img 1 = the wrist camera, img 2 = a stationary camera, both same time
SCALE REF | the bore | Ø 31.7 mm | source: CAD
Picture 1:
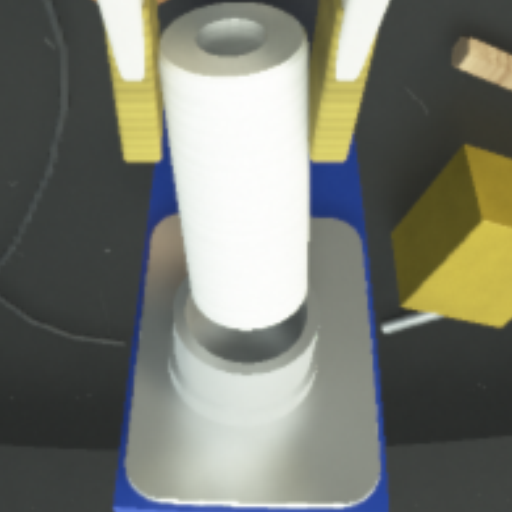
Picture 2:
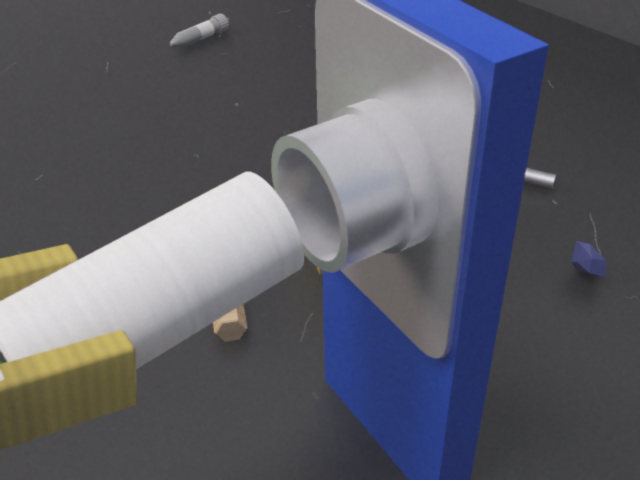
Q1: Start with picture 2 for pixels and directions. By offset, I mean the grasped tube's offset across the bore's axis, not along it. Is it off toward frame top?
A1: No
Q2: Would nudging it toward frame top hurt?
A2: No
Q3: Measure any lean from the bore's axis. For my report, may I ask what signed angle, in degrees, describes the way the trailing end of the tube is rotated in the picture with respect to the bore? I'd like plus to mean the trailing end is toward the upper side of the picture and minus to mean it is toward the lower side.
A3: -8°
